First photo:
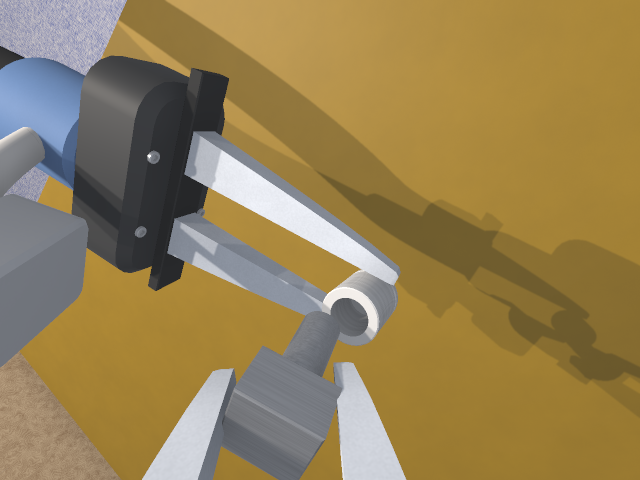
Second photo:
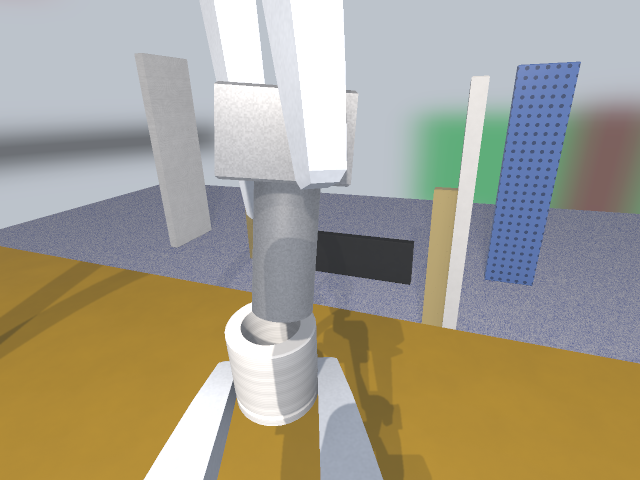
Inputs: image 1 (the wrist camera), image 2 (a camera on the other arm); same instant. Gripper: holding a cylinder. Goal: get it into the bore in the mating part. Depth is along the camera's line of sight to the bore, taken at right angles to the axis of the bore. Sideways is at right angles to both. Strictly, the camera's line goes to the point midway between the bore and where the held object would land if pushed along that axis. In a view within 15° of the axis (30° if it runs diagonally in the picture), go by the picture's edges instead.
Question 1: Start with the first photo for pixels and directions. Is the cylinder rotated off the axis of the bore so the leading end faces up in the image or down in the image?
Up
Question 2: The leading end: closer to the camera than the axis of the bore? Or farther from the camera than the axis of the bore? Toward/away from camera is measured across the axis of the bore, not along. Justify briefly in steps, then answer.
The first photo: leading end at (321, 327), bore at (348, 317)
The second photo: leading end at (282, 308), bore at (270, 323)
Let g be the gap along the axis, d the offset away from the first photo's camera, and s the offset downward in the first photo
s ≈ -4.0 mm
In the first photo it looks 9.0 mm out along the axis: 0.57 g + 0.82 d + 0.02 s = 9.0
In the second photo it looks 2.9 mm out along the axis: 0.76 g - 0.27 d + 0.58 s = 2.9
Solving: g = 8.7 mm, d = 5.1 mm
Final answer: Farther
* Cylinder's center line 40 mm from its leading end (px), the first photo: (270, 430)
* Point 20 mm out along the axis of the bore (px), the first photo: (322, 344)
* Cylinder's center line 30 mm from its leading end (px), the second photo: (288, 167)
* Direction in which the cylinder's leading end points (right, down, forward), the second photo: [-0.06, 0.97, 0.24]
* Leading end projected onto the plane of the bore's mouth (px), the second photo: (285, 338)
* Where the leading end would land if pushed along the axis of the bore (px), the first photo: (332, 316)
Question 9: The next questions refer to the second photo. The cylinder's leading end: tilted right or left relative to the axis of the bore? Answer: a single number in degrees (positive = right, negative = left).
-7
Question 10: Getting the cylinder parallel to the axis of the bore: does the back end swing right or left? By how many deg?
Left, 7 degrees
